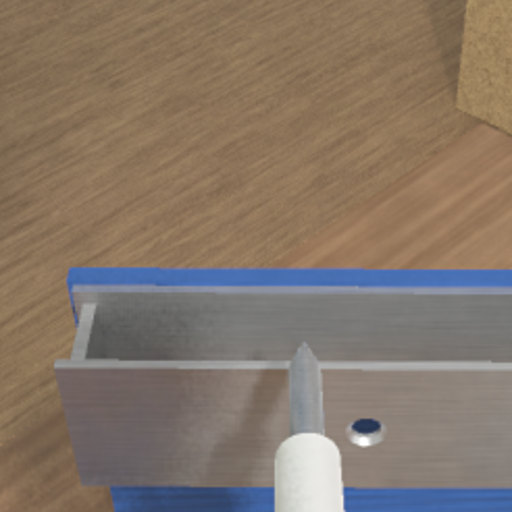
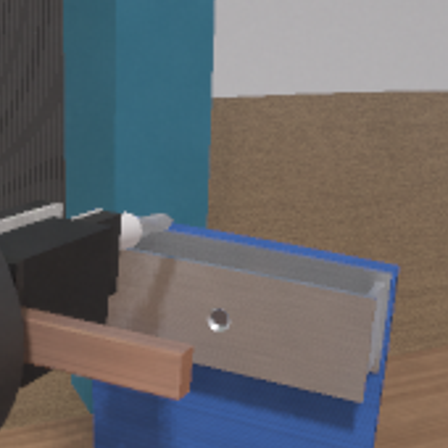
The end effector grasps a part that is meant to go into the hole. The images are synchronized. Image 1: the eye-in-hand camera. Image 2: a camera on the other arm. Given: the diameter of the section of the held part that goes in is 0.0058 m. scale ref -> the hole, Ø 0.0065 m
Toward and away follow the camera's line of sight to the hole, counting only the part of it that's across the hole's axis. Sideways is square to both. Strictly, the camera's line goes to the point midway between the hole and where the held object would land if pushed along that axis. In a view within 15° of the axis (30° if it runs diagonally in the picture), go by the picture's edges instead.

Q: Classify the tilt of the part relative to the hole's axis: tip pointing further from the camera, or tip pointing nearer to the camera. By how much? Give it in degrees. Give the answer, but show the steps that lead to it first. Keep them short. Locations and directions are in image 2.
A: Tip at (172, 220)
30 mm back along its center line: (134, 228)
If it were straight, that would be at (129, 249)
The difference has a component of 15.2 px nearer to the camera
At about 2.77 px/mm, that's 15.2 / 2.77 = 5.5 mm
Its tail end leans asin(5.5 / 30) = 11° that way, so its tip points further from the camera
=> 11° further
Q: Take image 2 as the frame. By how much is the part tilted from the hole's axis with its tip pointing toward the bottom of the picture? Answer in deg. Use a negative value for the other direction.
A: +7
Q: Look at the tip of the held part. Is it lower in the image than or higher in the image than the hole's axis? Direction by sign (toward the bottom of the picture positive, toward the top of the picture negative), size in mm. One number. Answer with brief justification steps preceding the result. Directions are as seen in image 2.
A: Tip at (172, 220), hole at (218, 319)
Gap along the axis ≈ 12.0 mm
Pushed straight in, it lands at (187, 210)
Its miss has a component of 104.5 px toward the top of the picture
Scale that way ≈ 2.89 px/mm
Offset = 104.5 / 2.89 = 36.2 mm
=> -36.2
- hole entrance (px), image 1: (366, 432)
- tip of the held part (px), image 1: (303, 343)
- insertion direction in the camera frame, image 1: [0.01, -0.72, 0.69]
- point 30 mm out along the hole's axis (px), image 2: (182, 354)
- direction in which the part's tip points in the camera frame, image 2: [0.37, -0.23, 0.90]
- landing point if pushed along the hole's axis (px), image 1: (304, 301)
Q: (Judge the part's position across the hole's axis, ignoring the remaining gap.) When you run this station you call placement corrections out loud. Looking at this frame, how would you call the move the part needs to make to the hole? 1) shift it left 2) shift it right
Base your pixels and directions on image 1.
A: 2
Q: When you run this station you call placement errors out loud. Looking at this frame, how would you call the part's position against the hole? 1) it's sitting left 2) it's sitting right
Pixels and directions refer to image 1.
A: 1
